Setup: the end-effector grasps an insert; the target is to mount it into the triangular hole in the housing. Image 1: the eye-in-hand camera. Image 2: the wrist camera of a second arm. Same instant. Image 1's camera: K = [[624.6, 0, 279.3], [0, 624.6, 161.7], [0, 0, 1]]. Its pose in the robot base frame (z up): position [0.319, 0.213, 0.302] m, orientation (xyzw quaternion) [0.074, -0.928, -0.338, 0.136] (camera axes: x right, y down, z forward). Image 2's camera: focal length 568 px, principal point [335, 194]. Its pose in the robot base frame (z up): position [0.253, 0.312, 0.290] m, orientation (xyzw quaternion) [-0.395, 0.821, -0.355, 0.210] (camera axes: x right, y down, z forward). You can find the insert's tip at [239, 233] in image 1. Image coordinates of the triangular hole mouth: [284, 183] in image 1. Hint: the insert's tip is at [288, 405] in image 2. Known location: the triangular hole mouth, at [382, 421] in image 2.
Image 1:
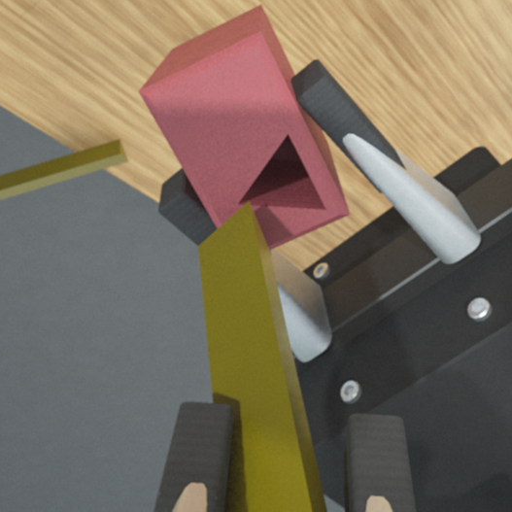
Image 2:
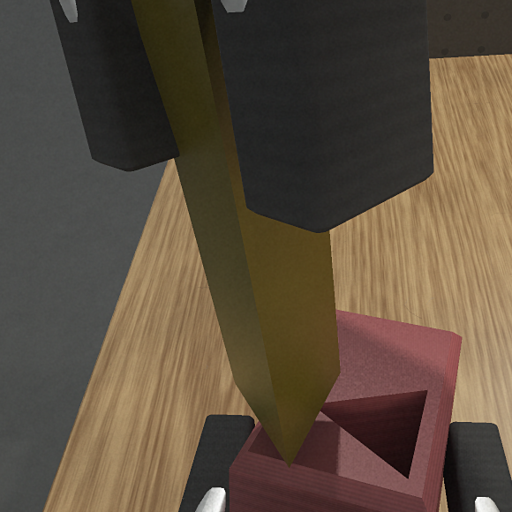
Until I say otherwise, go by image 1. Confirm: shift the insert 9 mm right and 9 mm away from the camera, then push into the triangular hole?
No. That move goes the wrong way. Tilt the insert's tail end 9° left and 18° toward the camera, pivoting on its leading end. Turn it 9° counterclockwise, as seen from its tail end. Move the insert 9 mm right and 9 mm toward the camera. Then guide it straight in.
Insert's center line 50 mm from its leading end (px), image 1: [285, 499]
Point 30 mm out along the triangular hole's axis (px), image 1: [290, 259]
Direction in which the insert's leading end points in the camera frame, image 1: [-0.17, -0.61, 0.78]
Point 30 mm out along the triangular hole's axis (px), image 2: [400, 212]
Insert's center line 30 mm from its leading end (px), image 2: [257, 234]
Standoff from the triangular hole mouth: 3 mm
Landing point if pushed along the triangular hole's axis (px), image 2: [287, 422]
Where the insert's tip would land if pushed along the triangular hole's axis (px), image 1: [239, 227]
